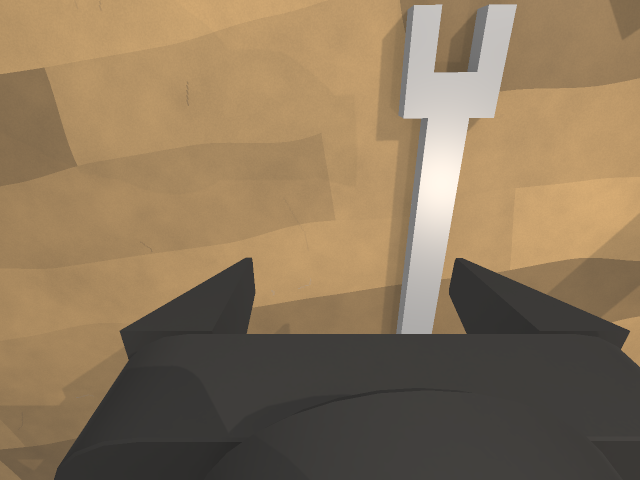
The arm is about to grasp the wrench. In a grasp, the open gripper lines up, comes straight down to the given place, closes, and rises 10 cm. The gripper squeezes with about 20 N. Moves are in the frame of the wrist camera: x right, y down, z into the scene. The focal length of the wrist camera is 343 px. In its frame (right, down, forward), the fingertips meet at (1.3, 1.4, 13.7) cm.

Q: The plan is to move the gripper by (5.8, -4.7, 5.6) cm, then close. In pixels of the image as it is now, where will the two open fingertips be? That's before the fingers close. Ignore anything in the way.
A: (376, 180) and (516, 181)

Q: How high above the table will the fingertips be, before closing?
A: 0.7 cm

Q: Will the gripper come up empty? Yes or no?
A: No

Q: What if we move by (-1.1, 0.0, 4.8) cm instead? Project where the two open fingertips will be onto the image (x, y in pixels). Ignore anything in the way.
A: (250, 266) and (396, 266)

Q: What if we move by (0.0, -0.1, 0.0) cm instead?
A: (253, 273) and (451, 274)

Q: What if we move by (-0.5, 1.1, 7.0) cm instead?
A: (267, 281) and (398, 281)
